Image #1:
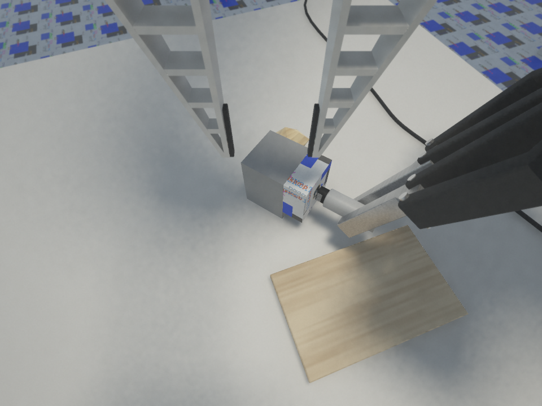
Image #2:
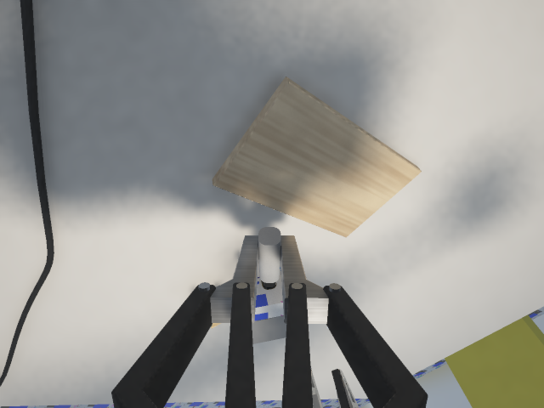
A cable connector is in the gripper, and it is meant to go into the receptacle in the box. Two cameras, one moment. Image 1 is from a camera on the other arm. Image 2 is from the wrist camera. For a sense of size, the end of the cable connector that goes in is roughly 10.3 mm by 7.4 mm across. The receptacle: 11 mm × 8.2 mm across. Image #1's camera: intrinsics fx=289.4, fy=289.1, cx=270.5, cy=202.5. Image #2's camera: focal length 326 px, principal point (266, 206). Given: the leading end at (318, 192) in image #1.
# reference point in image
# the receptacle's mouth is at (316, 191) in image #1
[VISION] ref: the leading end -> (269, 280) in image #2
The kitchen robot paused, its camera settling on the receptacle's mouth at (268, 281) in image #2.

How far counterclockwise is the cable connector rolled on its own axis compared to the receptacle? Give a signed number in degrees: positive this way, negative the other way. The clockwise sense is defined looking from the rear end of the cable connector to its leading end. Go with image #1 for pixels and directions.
-12

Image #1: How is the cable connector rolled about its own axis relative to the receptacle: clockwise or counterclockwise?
Clockwise

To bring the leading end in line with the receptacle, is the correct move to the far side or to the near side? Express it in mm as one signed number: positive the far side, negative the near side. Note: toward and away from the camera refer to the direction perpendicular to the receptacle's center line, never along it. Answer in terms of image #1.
1
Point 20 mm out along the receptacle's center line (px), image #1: (343, 205)
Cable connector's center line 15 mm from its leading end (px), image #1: (338, 203)
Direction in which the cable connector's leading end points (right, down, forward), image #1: [-0.83, -0.47, 0.30]
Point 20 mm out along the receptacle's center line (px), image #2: (268, 262)
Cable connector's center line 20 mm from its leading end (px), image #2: (269, 261)
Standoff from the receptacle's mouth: 2 mm
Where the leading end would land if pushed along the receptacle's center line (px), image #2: (269, 281)
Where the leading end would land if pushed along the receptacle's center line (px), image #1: (316, 191)

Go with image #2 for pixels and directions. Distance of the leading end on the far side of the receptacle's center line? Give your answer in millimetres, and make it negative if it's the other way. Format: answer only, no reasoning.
-1

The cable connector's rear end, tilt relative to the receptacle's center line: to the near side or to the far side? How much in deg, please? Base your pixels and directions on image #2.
0°

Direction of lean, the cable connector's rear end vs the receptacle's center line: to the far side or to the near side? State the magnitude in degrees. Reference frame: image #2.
0°
